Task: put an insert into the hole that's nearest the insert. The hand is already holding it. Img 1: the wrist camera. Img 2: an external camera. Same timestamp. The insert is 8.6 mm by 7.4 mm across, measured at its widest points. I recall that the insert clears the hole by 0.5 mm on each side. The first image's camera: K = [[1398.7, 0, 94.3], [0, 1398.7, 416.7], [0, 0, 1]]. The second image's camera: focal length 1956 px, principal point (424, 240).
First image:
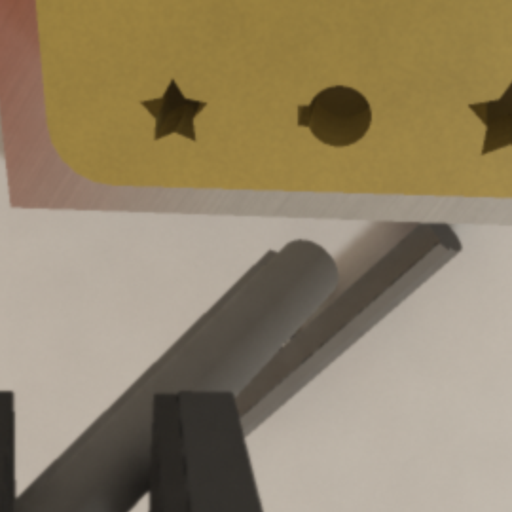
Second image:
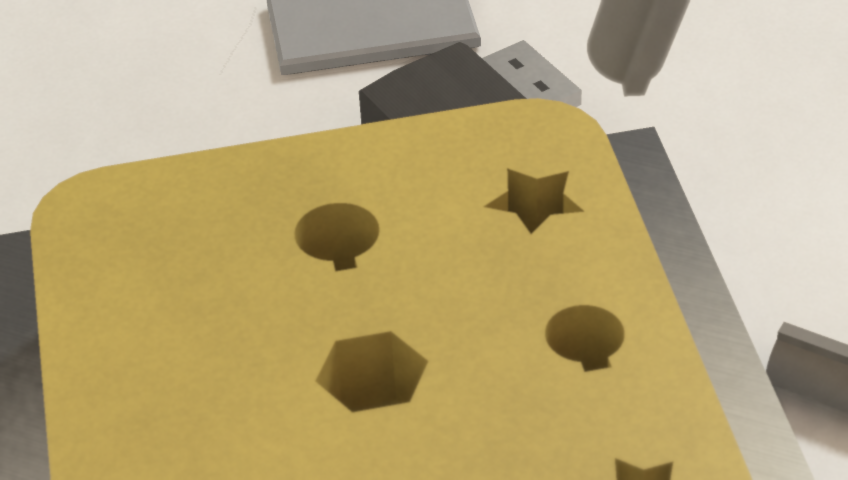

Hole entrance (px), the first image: (339, 116)
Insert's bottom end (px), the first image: (308, 269)
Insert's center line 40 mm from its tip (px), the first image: (108, 475)
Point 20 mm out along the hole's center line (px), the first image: (324, 178)
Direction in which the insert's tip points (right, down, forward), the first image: [0.56, -0.55, 0.63]
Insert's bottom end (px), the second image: (626, 50)
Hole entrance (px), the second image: (584, 333)
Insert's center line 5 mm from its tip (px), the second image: (637, 21)
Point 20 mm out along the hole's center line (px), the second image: (587, 192)
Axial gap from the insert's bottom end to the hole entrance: 37.0 mm
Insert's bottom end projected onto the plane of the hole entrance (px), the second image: (616, 329)
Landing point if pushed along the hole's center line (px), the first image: (336, 140)
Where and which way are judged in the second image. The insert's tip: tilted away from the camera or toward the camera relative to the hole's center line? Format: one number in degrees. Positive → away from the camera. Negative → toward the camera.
19.4
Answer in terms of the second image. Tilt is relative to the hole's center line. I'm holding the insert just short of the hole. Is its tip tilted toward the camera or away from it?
Away from the camera.
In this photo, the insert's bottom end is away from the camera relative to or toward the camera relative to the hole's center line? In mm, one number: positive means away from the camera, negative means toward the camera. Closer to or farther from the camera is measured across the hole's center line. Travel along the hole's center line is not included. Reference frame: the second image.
0.8
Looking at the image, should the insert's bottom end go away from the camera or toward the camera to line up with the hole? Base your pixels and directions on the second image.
Toward
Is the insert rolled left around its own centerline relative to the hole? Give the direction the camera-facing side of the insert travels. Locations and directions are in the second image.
Yes
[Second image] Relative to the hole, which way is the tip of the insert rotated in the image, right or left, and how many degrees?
Left, 10.3 degrees
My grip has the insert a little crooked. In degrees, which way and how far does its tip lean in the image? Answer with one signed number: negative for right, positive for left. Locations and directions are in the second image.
10.3°
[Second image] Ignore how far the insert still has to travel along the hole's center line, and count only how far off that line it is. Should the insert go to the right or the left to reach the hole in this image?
The left
